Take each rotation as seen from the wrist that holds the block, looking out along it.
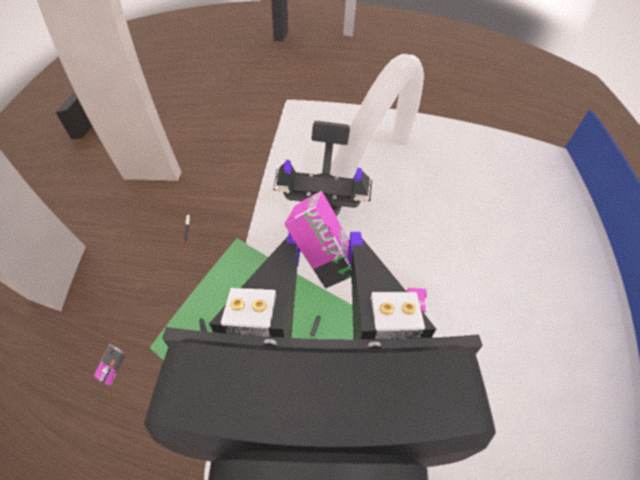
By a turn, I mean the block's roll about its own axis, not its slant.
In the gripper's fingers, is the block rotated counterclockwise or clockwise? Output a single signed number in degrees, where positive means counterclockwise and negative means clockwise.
30.4
